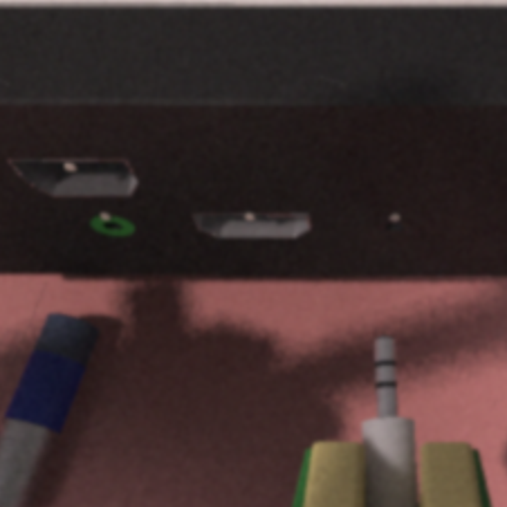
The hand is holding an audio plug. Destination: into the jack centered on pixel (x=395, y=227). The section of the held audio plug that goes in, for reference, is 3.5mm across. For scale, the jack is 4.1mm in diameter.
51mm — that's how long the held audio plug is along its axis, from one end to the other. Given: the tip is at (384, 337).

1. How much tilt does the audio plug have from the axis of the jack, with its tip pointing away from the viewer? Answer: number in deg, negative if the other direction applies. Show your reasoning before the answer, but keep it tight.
If it were straight, the audio plug would be seen about 71° from end-on
It's seen about 75° from end-on
Its rear end leans 75 - 71 = 4° away from the viewer, so its tip points toward the viewer
=> -4
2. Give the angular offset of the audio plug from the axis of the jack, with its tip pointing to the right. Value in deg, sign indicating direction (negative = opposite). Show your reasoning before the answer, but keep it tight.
Tip at (384, 337)
20 mm back along its center line: (389, 460)
If it were straight, that would be at (383, 458)
The difference has a component of 6.8 px to the right
At about 6.34 px/mm, that's 6.8 / 6.34 = 1.1 mm
Its rear end leans asin(1.1 / 20) = 3° that way, so its tip points to the left
=> -3
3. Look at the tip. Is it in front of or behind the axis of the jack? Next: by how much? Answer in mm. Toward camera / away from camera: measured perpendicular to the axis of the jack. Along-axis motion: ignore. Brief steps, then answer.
Tip at (384, 337), jack at (395, 227)
Gap along the axis ≈ 36.4 mm
Pushed straight in, it lands at (386, 150)
Its miss has a component of 75.6 px toward the viewer
Scale that way ≈ 2.4 px/mm
Offset = 75.6 / 2.4 = 31.5 mm
=> In front, 31.5 mm
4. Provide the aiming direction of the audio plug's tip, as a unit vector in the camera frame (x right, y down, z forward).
[-0.05, -0.94, 0.34]
